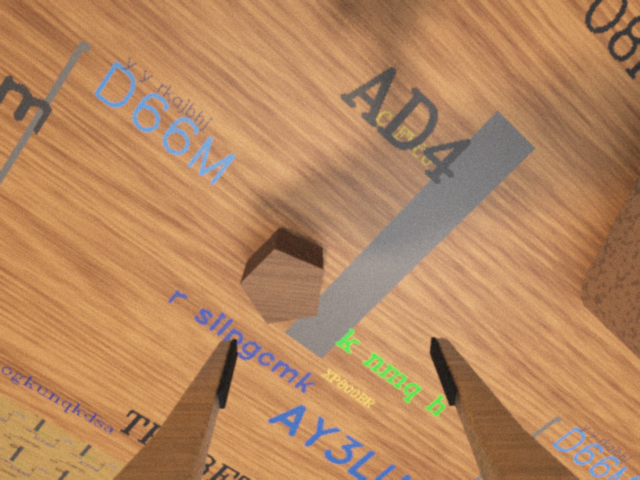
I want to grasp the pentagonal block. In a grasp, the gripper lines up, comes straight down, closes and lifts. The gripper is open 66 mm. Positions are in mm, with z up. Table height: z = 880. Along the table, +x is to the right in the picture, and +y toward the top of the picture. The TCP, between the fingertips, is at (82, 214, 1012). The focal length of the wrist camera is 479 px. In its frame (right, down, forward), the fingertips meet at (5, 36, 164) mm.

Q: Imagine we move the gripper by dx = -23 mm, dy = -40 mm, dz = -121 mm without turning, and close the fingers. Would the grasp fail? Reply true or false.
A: false
